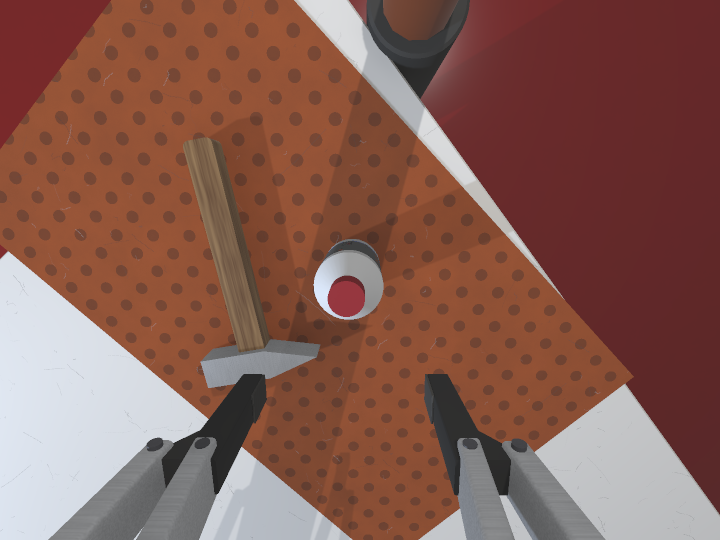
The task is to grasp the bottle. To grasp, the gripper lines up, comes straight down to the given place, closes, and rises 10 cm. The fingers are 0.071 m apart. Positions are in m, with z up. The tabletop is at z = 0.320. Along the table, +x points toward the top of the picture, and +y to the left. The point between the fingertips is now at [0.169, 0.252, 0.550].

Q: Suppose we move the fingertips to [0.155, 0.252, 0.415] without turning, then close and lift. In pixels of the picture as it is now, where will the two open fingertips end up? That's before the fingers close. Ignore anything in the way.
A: [312, 314] and [398, 314]

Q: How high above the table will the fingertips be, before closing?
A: 0.095 m

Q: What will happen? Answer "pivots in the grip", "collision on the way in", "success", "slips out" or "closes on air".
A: slips out

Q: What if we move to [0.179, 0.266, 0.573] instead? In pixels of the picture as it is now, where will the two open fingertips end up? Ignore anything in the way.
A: [211, 395] and [398, 395]

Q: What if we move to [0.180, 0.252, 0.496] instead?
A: [289, 320] and [410, 320]

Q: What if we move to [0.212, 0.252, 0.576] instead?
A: [238, 314] and [441, 313]

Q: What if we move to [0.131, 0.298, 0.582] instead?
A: [130, 519] and [314, 520]

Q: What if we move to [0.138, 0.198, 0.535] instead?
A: [385, 427] and [526, 427]

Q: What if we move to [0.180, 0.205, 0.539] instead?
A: [371, 353] and [523, 353]

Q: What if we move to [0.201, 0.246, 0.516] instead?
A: [292, 296] and [429, 296]

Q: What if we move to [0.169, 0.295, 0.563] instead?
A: [155, 404] and [326, 404]
